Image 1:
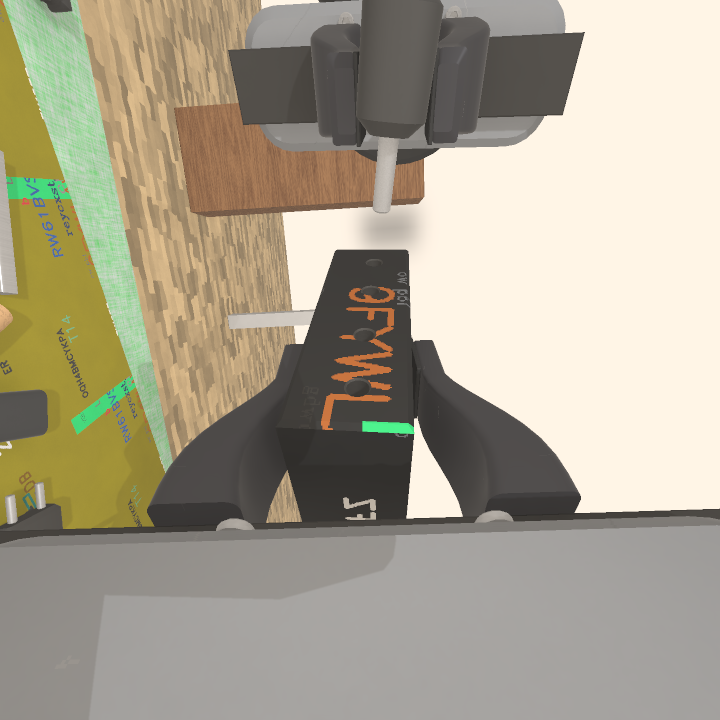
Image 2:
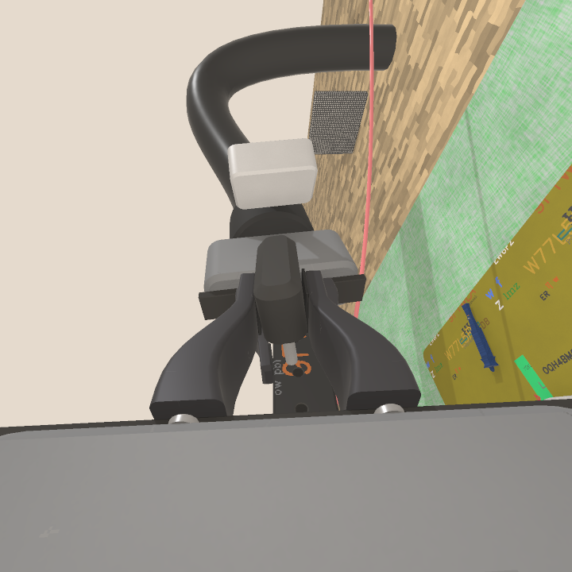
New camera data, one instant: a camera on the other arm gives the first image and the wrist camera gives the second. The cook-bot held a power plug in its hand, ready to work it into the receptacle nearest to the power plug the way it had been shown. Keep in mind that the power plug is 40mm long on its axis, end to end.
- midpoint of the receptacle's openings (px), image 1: (372,275)
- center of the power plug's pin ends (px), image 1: (382,200)
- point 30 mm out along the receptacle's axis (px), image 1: (370,172)
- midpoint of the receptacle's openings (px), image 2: (299,389)
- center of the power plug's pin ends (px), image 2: (290,343)
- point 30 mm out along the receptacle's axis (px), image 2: (299,338)
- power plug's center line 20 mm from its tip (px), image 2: (283,304)
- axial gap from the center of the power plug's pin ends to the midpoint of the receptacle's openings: 24.0 mm
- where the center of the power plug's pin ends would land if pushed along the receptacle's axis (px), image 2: (291,382)
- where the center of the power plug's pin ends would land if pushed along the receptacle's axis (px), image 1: (382,281)
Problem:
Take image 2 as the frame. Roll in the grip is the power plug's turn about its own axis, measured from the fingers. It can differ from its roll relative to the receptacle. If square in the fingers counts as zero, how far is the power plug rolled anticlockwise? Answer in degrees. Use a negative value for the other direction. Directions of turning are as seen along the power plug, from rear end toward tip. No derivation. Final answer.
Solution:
0
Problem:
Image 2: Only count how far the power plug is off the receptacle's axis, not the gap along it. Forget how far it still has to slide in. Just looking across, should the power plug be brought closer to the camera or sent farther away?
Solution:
closer
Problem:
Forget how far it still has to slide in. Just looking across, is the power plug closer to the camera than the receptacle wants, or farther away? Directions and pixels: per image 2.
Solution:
farther away
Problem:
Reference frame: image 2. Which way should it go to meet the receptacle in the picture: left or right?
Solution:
Right
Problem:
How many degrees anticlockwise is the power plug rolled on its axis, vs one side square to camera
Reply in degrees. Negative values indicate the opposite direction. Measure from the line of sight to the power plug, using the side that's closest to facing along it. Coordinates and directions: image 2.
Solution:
-4
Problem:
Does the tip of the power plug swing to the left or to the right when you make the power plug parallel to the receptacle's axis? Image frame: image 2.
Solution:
left
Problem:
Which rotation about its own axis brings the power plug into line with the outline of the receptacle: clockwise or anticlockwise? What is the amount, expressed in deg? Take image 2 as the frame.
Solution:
0°
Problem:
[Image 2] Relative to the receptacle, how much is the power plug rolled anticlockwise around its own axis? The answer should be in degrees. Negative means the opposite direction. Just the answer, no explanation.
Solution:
0
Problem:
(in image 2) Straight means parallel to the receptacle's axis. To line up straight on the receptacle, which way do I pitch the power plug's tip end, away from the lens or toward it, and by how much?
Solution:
Toward the lens, 2°
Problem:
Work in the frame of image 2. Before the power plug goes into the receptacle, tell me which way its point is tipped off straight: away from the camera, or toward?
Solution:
Away
